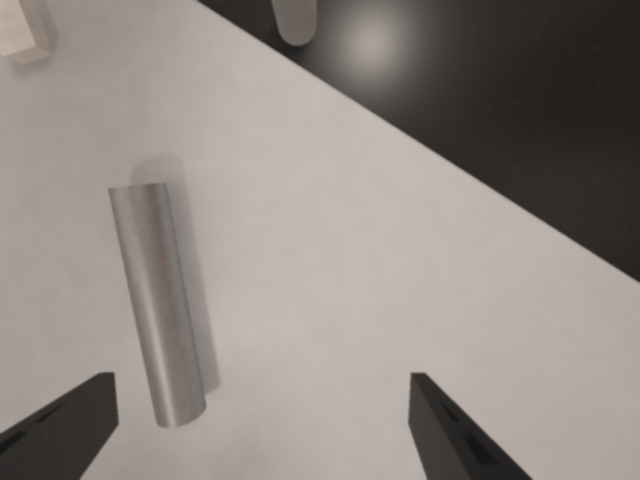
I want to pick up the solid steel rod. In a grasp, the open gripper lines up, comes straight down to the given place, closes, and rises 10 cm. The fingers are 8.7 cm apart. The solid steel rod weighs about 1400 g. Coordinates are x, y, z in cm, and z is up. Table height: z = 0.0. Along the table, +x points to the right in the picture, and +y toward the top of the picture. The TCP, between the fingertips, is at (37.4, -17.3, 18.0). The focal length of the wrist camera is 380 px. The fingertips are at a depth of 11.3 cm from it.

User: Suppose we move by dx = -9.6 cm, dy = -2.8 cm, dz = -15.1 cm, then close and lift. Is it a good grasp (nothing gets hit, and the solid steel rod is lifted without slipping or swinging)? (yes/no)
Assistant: no

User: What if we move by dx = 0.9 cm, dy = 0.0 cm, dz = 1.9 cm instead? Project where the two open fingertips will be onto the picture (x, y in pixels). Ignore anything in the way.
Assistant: (114, 444) and (466, 443)

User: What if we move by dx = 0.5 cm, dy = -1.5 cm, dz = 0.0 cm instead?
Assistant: (138, 443) and (424, 442)

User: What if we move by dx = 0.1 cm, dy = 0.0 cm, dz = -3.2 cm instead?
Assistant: (163, 349) and (391, 349)

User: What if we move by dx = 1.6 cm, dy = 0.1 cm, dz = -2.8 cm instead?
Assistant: (197, 351) and (432, 351)

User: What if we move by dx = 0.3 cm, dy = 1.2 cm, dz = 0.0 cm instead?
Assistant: (122, 361) and (420, 362)

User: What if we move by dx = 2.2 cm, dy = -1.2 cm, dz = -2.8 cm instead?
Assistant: (216, 384) and (446, 384)
